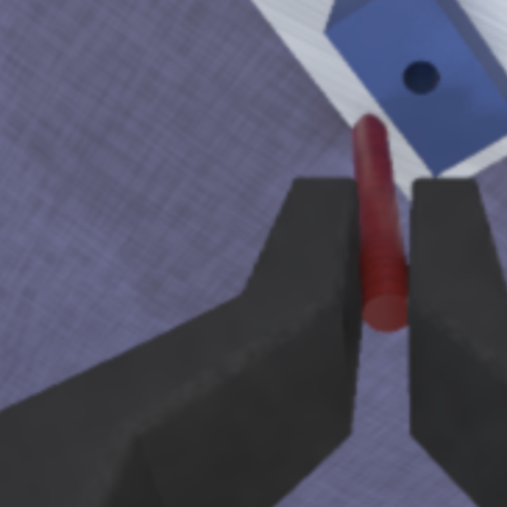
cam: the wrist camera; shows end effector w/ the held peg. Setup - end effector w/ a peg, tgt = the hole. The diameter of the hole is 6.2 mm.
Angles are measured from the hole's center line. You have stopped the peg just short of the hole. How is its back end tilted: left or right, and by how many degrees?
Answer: Right, 6°

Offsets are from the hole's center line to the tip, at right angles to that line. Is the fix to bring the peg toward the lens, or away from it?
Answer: Toward the lens, 3.9 mm.

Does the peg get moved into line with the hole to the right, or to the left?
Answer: right

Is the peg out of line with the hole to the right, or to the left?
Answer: left
